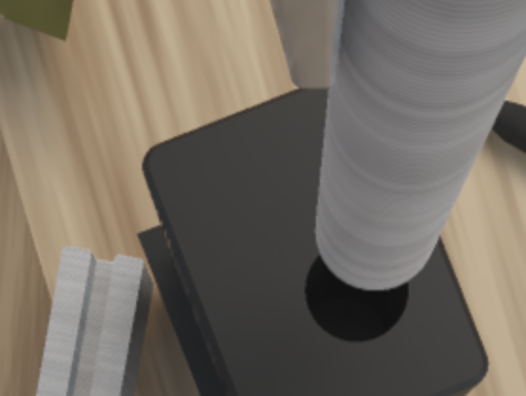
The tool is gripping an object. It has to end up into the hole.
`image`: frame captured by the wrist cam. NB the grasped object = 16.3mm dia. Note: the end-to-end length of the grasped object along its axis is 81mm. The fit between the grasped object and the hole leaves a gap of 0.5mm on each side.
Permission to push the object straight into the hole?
Yes. It's lined up and straight, so slide it straight in.
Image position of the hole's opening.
(356, 290)
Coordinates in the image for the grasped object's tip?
(374, 234)
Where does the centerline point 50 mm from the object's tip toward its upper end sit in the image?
(426, 46)
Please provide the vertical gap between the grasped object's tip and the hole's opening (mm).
29.1 mm
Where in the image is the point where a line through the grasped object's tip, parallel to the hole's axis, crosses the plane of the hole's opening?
(357, 292)
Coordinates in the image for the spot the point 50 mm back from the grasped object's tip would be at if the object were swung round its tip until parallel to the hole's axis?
(428, 44)
